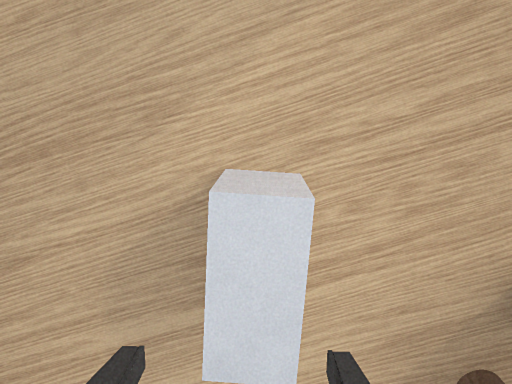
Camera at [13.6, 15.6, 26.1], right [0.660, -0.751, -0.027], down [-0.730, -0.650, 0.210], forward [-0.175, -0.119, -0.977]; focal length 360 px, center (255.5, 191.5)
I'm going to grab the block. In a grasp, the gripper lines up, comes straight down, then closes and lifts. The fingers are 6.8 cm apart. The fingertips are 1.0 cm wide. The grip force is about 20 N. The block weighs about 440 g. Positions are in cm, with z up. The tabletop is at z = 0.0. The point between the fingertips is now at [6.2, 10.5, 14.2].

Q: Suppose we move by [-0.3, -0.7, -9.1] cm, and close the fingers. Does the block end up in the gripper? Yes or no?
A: Yes

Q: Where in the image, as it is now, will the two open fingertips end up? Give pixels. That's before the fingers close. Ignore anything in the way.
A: [199, 270] and [308, 272]

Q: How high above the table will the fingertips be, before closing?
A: 5.1 cm

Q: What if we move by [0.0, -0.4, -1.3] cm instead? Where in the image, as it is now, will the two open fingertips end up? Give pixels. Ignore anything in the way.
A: [164, 341] and [329, 345]

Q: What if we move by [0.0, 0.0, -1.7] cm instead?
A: [158, 329] and [319, 333]

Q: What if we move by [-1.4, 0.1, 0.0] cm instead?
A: [121, 377] and [299, 382]

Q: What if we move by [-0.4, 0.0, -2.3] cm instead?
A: [156, 327] and [311, 331]

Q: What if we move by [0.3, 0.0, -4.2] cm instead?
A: [177, 294] and [317, 298]
